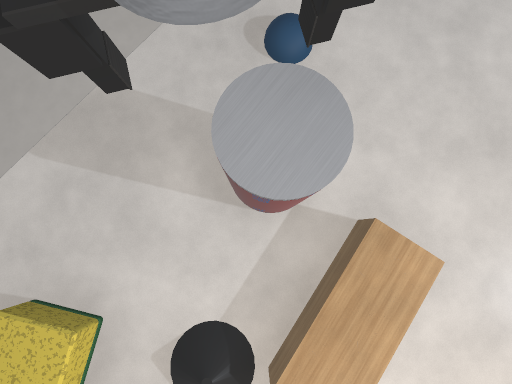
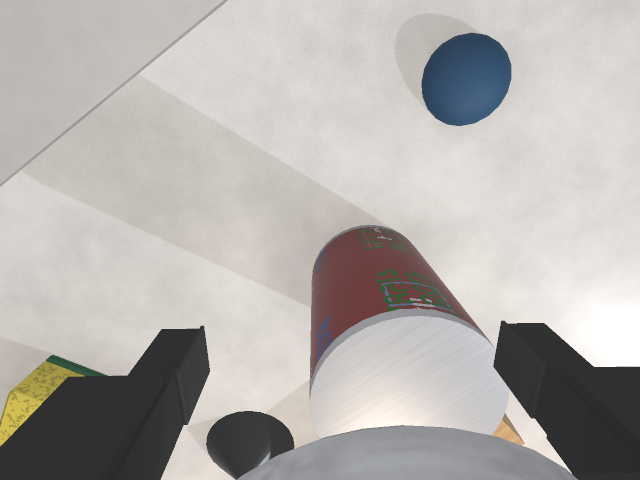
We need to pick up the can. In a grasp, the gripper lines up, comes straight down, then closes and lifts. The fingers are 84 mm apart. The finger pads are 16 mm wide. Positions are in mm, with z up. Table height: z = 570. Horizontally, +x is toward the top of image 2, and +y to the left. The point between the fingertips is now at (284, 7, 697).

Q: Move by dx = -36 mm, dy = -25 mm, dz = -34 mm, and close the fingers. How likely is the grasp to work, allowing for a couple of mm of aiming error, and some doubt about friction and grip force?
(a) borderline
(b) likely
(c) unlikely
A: b
